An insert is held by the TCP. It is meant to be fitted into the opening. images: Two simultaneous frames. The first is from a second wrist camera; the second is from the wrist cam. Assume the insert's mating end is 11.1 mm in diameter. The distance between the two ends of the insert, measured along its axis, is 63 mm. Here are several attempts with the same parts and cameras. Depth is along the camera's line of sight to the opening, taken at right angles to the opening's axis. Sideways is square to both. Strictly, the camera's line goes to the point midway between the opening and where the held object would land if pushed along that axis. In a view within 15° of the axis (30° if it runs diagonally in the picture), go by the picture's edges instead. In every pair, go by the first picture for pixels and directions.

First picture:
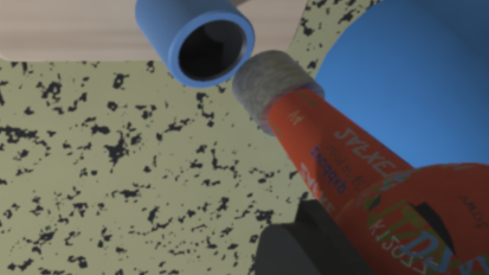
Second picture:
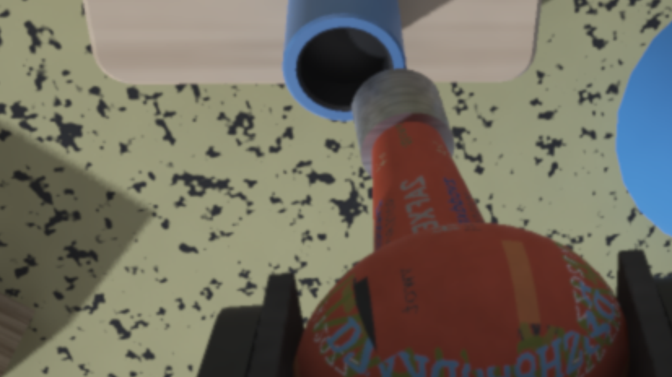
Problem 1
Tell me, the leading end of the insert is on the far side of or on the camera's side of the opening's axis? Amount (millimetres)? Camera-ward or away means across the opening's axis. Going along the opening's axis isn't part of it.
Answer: Far side, 5 mm

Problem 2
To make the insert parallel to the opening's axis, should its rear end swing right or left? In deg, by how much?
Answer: Left, 1 degree

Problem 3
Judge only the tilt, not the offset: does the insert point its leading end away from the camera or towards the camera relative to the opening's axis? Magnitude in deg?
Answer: Towards, 7 degrees

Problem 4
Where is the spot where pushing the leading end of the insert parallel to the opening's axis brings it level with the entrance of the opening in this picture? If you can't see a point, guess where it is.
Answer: [243, 56]

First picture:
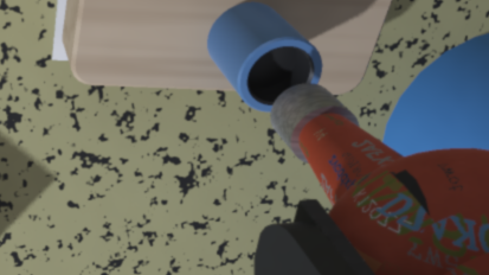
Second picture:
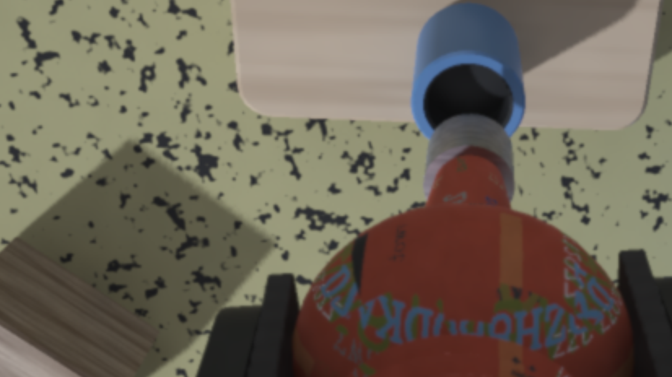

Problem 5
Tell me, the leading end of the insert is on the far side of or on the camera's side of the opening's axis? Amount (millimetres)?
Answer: Far side, 1 mm

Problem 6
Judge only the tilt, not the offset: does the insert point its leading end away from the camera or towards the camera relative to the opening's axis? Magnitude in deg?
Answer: Away, 3 degrees

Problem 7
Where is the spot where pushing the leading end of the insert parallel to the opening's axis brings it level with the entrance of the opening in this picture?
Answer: [279, 85]

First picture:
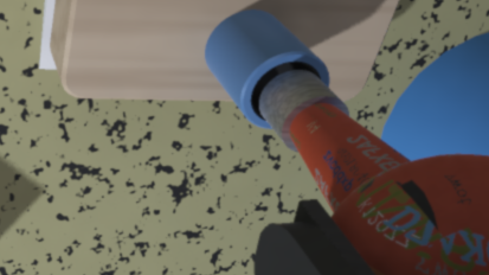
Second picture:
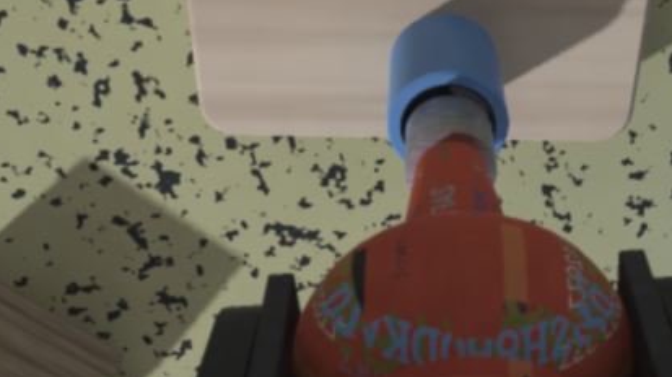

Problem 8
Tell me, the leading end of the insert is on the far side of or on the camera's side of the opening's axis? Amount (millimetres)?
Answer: 0 mm

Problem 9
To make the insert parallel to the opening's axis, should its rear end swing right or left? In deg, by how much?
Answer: 0 degrees

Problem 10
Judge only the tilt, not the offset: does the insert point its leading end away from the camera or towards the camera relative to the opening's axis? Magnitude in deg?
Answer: 0 degrees

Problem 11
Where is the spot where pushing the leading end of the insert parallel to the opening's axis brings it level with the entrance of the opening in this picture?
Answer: [285, 92]

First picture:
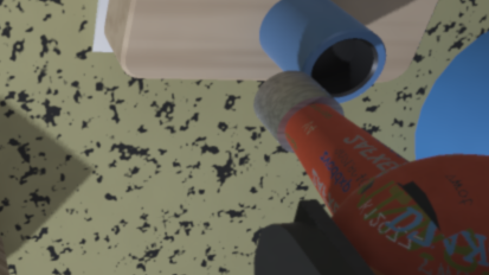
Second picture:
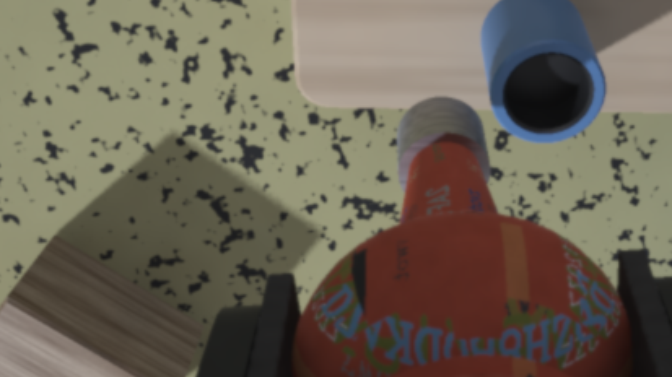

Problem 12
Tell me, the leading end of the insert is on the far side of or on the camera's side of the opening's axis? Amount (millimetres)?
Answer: Camera's side, 11 mm

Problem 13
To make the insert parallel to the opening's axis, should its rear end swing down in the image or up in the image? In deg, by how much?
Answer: Down, 1 degree

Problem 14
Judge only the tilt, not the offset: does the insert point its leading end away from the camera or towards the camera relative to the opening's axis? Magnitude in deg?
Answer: Towards, 1 degree

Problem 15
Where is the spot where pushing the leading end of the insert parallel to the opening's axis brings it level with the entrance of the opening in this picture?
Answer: [265, 76]
